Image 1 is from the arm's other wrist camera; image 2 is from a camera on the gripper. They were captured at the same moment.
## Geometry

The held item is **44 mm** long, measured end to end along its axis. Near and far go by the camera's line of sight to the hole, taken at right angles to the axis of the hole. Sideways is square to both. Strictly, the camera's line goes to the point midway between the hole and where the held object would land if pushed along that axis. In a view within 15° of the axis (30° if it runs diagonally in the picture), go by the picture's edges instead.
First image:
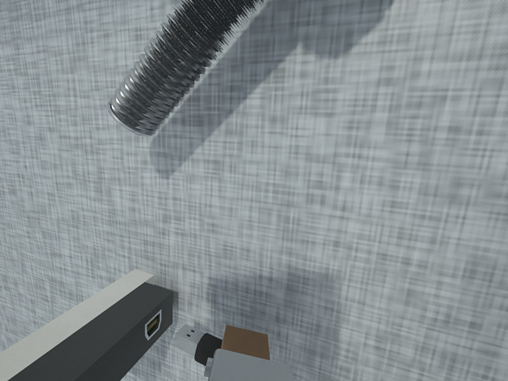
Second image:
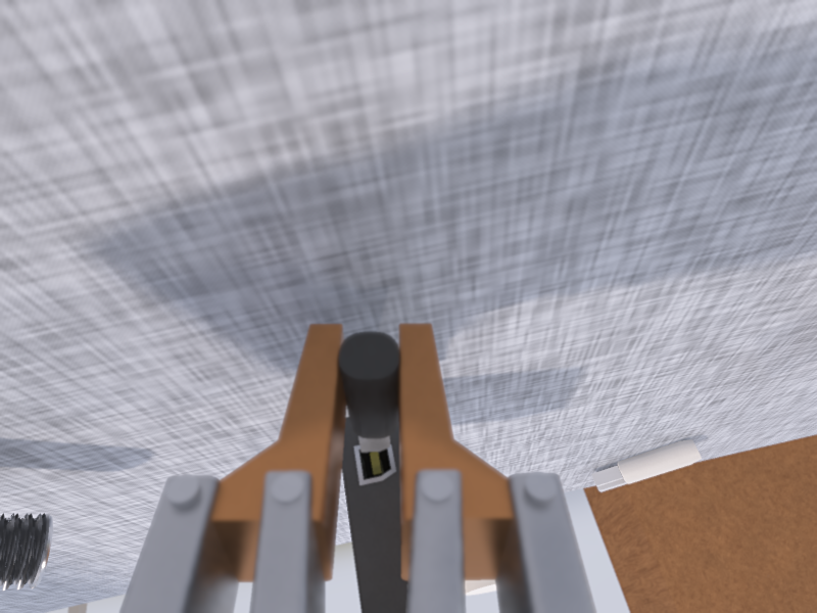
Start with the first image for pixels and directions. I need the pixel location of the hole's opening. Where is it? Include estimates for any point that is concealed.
(153, 325)
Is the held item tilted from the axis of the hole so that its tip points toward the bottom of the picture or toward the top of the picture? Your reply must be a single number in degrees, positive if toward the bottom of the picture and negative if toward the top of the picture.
-4
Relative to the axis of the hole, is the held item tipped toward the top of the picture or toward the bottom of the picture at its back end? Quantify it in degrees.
4° down
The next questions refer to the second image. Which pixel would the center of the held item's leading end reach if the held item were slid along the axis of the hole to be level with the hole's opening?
(381, 453)
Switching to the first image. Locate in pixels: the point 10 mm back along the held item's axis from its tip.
(196, 344)
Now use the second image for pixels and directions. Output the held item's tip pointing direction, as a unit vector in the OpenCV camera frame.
[-0.01, 0.55, 0.84]
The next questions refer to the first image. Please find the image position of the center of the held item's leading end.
(179, 335)
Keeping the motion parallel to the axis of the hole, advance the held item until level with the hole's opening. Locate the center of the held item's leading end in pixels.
(156, 326)
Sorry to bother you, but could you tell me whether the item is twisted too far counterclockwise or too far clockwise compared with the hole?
Clockwise
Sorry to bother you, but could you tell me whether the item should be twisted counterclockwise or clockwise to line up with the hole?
Counterclockwise
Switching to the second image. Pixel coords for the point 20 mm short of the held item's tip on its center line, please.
(373, 405)
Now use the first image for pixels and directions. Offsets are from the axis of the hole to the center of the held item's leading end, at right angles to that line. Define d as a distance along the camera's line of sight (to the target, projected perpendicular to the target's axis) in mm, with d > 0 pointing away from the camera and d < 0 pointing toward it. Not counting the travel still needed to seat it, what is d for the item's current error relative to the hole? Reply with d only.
2.8
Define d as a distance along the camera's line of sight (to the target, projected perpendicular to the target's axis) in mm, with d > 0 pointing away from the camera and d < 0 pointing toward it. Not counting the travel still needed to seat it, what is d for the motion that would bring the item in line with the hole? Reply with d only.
-2.8
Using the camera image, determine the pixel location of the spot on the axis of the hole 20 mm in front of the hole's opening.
(188, 339)
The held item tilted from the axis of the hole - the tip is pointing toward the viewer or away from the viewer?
toward
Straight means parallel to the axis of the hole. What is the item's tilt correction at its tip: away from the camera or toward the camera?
The tip needs 4° away from the camera.
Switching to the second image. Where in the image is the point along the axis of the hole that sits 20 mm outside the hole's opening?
(365, 436)
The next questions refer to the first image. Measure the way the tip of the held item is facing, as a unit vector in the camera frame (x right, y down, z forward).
[-0.93, -0.24, 0.28]
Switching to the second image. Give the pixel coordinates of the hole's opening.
(375, 461)
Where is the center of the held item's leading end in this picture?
(375, 436)
